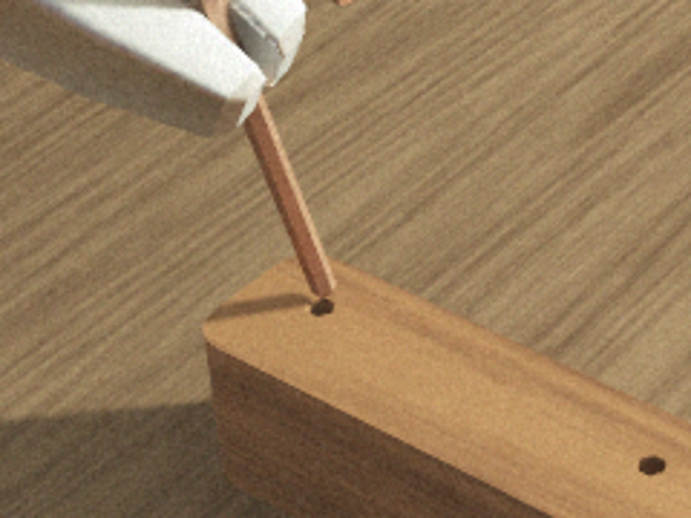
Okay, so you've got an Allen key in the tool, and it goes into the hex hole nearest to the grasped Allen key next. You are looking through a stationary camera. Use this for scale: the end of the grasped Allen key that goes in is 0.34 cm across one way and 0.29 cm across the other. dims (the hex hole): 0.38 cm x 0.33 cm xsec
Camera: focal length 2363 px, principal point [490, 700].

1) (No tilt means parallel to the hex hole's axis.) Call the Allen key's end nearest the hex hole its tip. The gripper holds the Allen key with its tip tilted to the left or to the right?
The tip is tilted to the right.
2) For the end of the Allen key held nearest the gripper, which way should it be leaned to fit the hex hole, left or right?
right
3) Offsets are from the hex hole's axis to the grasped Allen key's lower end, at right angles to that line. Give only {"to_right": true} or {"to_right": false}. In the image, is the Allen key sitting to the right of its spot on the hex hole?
{"to_right": true}
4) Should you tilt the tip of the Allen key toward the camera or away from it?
toward
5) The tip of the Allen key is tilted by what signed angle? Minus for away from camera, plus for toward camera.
-17.3°
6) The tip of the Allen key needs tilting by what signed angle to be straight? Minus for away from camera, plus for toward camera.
+17.3°
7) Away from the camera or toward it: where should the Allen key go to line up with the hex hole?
Toward it
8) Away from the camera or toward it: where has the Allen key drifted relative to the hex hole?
Away from it
